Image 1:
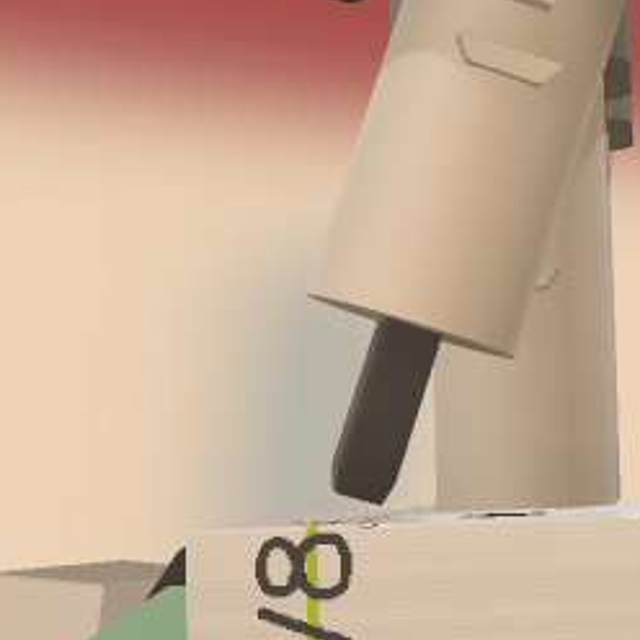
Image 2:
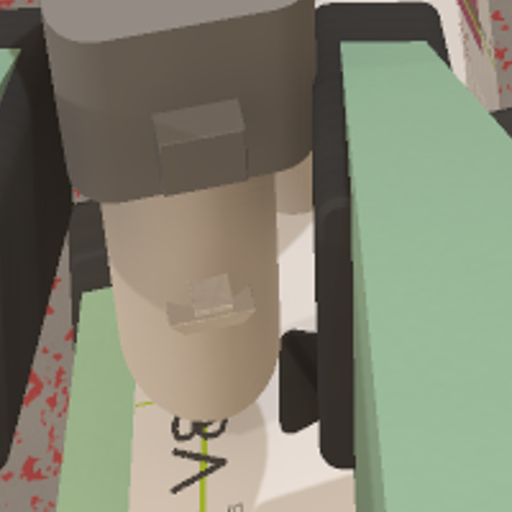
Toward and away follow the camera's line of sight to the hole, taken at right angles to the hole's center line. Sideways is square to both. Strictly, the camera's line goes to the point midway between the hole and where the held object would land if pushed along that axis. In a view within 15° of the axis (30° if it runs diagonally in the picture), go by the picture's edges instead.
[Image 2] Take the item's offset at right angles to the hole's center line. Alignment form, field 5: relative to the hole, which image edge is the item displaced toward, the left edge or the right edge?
Left edge
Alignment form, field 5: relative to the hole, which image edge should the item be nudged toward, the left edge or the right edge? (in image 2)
Right edge
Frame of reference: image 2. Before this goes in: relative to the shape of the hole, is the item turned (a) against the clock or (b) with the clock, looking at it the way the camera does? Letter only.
a
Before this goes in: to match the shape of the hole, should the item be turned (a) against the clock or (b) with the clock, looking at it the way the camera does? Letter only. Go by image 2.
b
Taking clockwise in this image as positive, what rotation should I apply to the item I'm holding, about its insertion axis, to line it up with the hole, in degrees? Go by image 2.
+12°
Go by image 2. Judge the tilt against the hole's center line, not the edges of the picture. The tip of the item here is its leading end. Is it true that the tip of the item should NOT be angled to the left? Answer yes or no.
yes
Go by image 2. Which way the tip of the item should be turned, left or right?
It should be turned to the right.
